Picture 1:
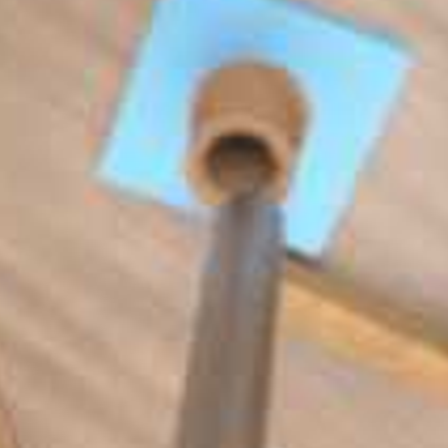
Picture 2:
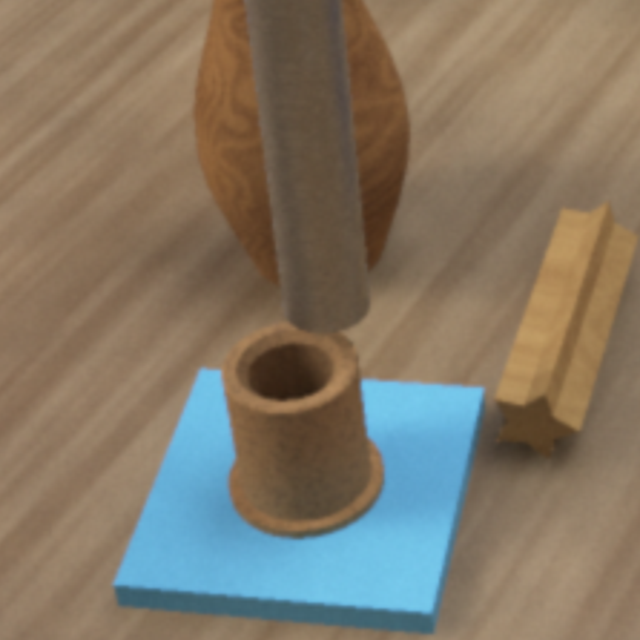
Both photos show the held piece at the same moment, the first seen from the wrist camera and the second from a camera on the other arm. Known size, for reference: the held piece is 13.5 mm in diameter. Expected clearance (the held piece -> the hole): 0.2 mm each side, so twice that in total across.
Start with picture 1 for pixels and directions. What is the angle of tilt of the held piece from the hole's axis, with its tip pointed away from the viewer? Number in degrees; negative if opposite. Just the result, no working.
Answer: -1
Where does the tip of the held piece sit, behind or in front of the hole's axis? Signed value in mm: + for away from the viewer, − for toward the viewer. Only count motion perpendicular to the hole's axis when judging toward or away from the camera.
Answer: 6.7
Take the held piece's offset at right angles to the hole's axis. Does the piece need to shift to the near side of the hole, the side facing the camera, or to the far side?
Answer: near
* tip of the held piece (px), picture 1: (249, 223)
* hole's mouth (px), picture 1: (239, 169)
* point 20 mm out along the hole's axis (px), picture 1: (229, 218)
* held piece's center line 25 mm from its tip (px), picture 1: (240, 295)
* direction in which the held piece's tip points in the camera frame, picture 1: [0.04, -0.68, 0.73]
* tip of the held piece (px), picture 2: (327, 306)
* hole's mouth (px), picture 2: (289, 364)
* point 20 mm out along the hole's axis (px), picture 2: (274, 264)
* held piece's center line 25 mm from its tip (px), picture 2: (312, 175)
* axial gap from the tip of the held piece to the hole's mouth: 8.1 mm
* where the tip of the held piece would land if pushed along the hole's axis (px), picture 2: (332, 345)
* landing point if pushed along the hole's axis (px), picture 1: (253, 203)
